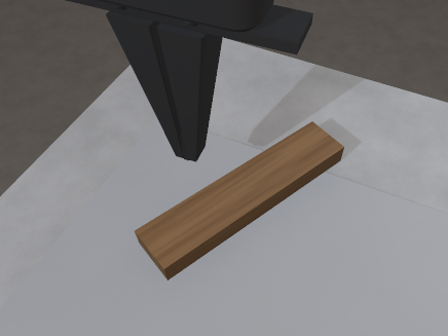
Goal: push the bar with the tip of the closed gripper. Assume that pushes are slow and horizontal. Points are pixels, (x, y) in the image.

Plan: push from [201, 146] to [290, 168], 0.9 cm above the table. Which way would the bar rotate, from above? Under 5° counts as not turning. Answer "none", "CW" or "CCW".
CW
